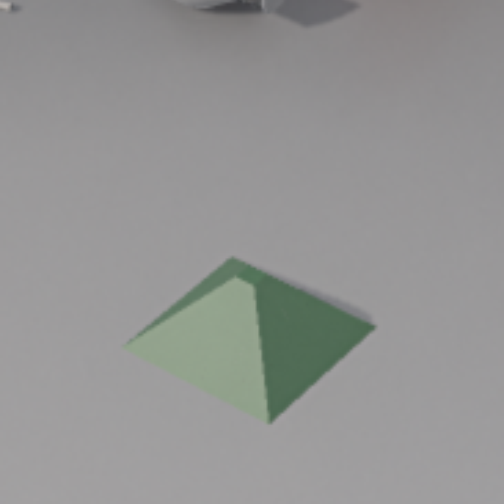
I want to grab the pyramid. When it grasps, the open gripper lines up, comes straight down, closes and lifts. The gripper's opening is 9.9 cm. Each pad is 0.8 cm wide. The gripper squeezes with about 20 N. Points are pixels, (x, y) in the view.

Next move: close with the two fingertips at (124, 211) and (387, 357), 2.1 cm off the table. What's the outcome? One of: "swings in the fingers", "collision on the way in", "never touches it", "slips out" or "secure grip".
slips out
